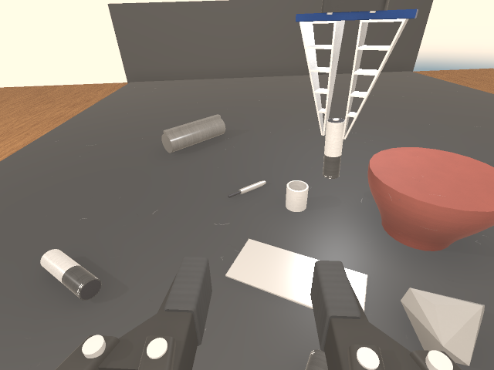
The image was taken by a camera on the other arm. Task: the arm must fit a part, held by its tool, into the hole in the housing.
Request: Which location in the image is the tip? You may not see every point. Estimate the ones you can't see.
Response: (330,175)
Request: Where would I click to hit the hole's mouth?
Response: (297,185)
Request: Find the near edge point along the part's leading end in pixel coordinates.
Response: (330,179)
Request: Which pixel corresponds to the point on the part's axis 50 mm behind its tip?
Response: (334,134)
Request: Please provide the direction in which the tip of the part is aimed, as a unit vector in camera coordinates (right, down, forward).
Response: [0.08, 0.86, 0.50]
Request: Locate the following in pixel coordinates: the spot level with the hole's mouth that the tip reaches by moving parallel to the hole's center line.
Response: (329,181)
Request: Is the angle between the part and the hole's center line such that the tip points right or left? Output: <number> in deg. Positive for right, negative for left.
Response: 3
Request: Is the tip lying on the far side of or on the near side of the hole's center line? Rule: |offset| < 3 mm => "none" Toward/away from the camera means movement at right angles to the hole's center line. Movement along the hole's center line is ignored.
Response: far side
